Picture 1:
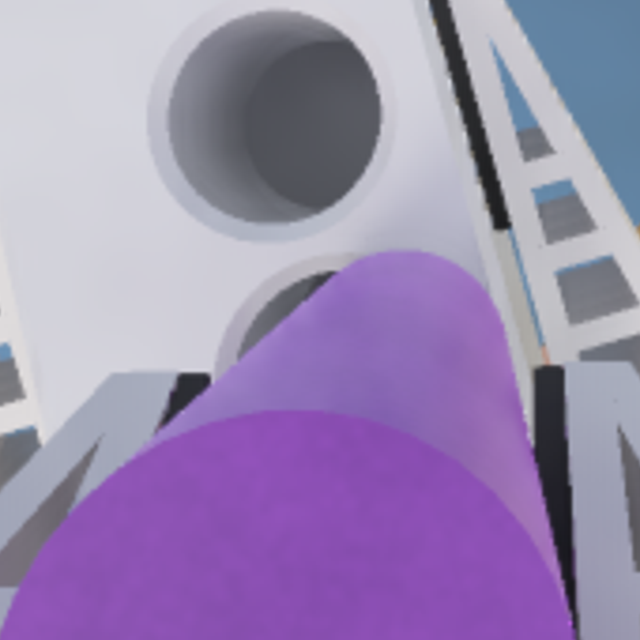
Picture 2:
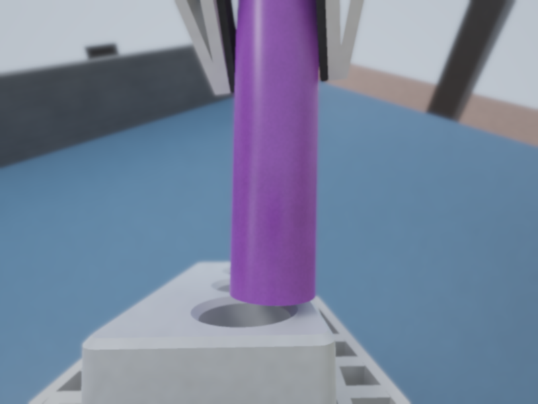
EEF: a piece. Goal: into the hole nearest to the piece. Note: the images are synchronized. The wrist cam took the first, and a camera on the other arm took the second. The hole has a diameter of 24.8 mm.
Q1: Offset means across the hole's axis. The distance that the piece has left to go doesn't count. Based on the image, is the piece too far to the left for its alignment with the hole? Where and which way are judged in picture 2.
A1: No
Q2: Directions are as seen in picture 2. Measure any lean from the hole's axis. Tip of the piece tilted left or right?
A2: Left
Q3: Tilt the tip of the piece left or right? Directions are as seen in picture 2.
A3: Right
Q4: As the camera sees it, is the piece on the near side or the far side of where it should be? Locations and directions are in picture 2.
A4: the far side
